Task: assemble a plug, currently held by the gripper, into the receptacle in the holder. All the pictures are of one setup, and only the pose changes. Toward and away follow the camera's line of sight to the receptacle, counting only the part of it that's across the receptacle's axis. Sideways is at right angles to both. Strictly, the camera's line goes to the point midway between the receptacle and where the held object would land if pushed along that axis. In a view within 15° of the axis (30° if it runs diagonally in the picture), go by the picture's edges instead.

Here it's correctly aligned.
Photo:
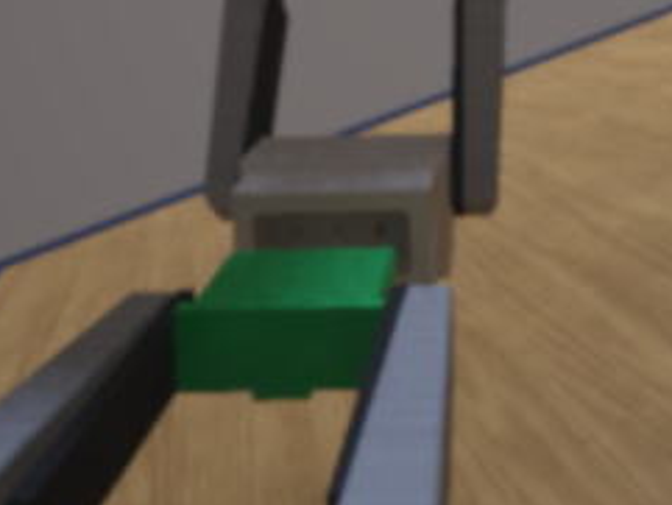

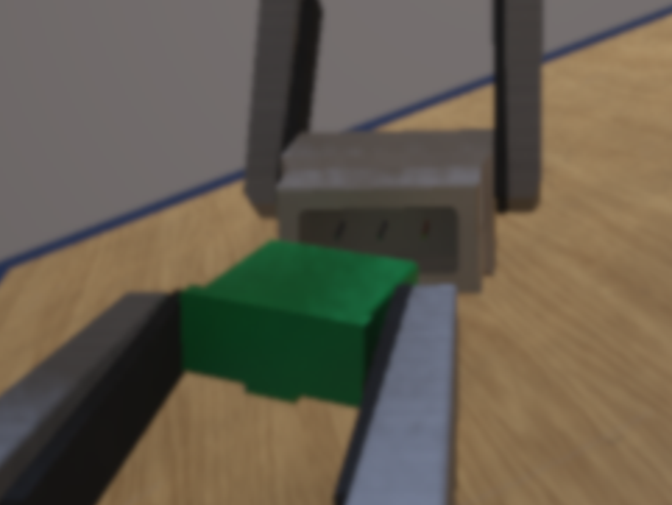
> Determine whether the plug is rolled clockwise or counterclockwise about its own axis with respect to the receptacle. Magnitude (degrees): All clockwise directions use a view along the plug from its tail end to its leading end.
Clockwise, 3°
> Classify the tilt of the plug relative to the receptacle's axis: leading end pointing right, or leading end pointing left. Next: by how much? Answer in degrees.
Right, 15°
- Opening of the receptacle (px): (378, 241)
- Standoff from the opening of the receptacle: 9.8 mm

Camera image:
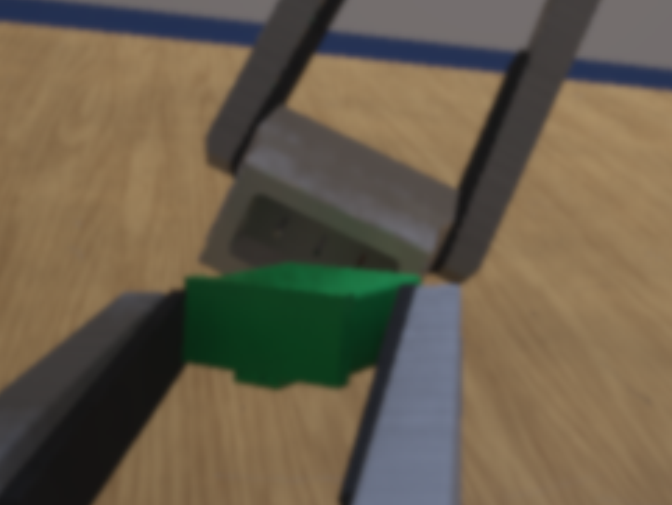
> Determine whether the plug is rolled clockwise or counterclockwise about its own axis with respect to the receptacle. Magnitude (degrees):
Counterclockwise, 29°
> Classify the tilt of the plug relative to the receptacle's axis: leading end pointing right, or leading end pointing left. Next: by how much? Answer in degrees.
Right, 30°
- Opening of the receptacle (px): (314, 257)
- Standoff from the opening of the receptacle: 7.6 mm

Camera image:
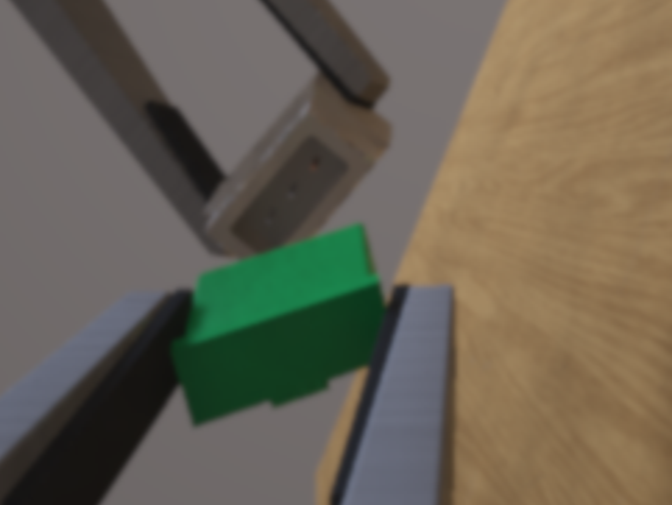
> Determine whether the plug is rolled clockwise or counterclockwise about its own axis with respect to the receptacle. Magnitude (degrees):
Clockwise, 36°
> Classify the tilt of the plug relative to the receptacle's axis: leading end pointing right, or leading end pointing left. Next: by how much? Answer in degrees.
Left, 8°
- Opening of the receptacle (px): (289, 198)
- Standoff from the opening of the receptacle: 44.8 mm

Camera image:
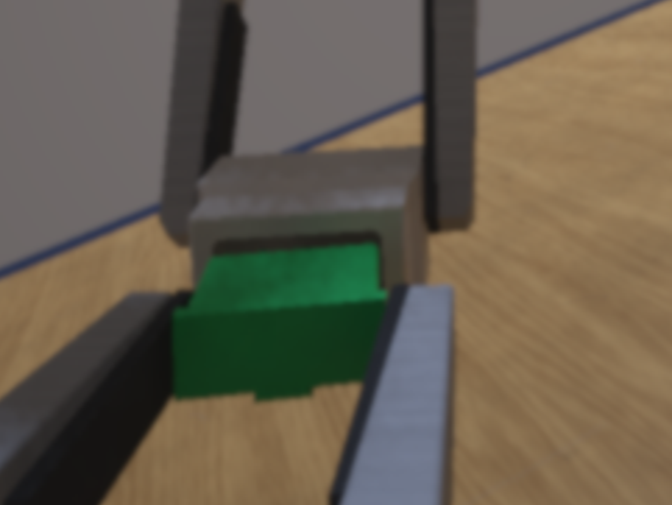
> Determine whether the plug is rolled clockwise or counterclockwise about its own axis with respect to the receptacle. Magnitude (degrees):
Clockwise, 1°
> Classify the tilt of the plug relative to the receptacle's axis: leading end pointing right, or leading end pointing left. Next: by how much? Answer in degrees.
Left, 6°
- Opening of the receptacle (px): (298, 270)
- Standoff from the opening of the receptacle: 3.1 mm

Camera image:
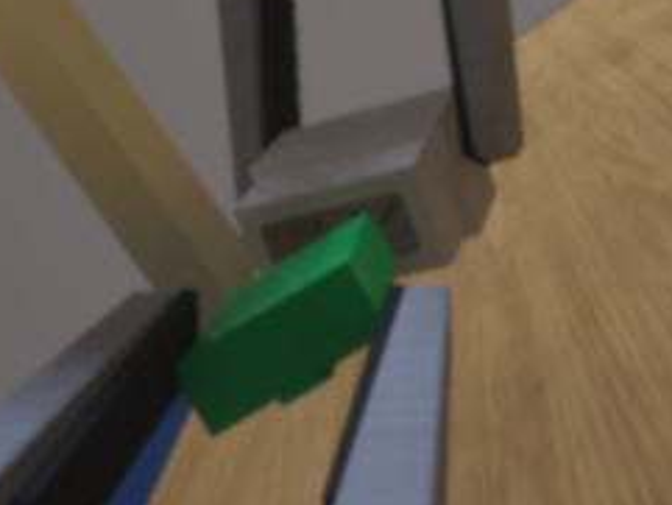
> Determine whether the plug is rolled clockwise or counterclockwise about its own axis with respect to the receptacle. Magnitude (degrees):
Counterclockwise, 12°
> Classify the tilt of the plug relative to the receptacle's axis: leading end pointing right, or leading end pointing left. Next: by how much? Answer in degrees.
Left, 3°
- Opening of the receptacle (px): (339, 238)
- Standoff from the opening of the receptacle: 9.5 mm

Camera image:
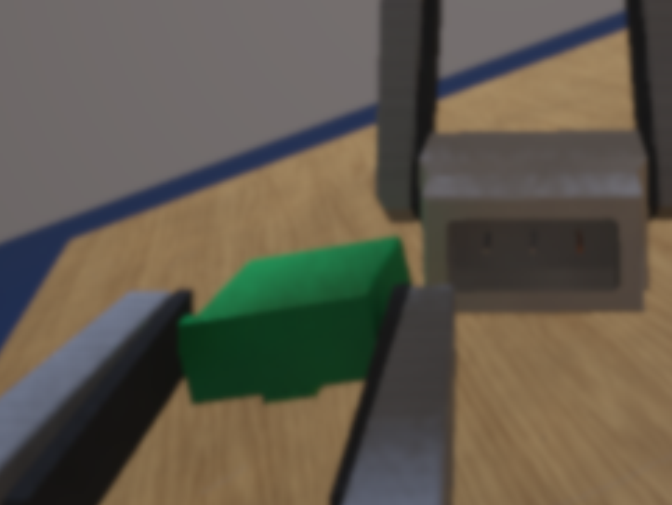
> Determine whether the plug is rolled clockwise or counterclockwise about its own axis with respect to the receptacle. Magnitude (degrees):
Counterclockwise, 11°
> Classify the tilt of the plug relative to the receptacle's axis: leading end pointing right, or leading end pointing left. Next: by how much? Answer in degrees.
Right, 6°
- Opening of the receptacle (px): (532, 255)
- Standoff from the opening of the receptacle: 1.3 mm

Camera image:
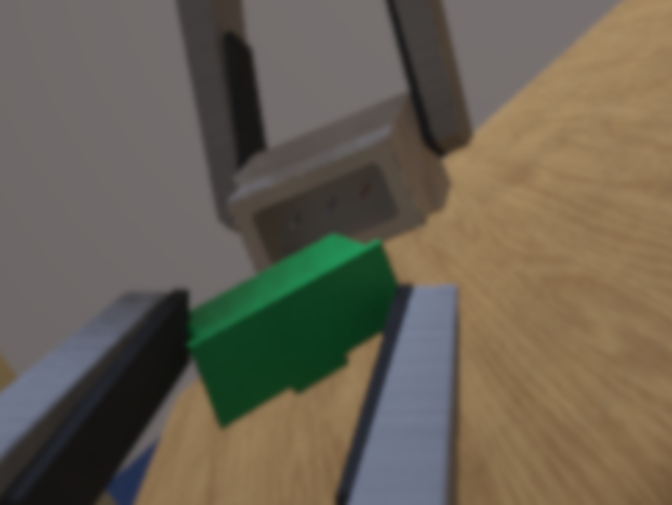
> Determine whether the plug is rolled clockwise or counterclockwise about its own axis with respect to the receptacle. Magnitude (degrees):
Clockwise, 2°
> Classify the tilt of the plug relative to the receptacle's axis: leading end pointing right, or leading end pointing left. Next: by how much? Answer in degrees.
Left, 16°
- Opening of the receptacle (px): (325, 214)
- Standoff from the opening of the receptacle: 29.1 mm
